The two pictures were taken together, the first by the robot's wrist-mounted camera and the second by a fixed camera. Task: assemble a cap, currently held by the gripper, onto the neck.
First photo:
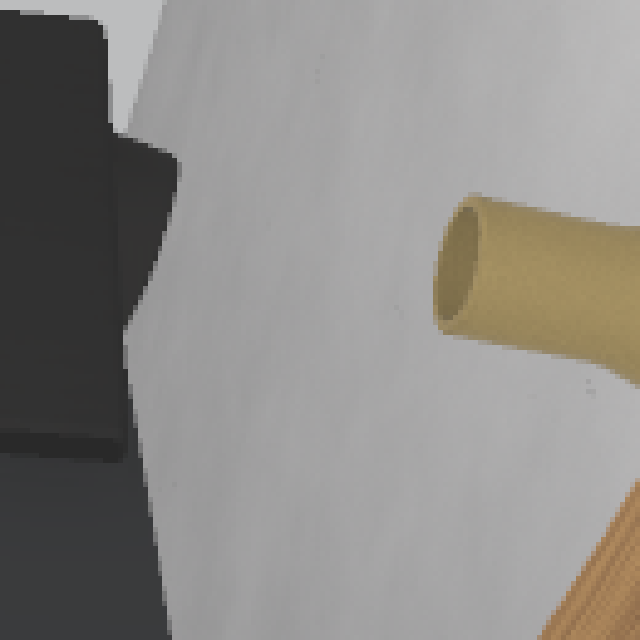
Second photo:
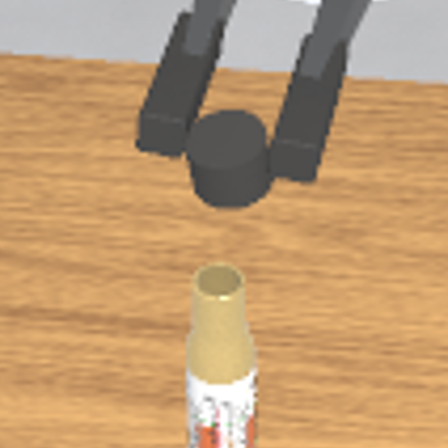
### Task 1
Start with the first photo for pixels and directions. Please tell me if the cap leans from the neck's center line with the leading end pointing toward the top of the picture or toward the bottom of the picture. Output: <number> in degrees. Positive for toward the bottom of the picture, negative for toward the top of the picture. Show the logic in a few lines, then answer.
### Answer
Leading end at (138, 257)
10 mm back along its center line: (24, 215)
If it were straight, that would be at (19, 232)
The difference has a component of 18.0 px toward the top of the picture
At about 12.25 px/mm, that's 18.0 / 12.25 = 1.5 mm
Its tail end leans asin(1.5 / 10) = 9° that way, so its leading end points toward the bottom of the picture
Answer: 9

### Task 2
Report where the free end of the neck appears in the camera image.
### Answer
(457, 263)

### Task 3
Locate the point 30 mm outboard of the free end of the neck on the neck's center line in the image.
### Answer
(117, 192)

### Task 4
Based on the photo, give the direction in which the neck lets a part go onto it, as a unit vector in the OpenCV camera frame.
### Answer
[0.98, 0.21, 0.04]

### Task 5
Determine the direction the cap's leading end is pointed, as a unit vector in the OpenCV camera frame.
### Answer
[0.94, 0.35, 0.04]

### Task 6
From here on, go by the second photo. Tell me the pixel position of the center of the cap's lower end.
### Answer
(233, 180)

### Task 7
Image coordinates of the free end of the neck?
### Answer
(218, 280)

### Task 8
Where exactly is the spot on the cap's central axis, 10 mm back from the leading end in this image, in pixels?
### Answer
(227, 148)

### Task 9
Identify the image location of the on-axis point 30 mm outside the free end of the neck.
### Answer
(216, 181)

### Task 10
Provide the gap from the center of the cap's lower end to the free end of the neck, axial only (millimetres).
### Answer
27.3 mm

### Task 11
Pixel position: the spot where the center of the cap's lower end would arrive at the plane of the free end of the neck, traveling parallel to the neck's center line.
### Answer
(235, 270)

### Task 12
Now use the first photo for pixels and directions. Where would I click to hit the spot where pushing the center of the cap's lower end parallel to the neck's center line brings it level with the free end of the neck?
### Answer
(448, 320)
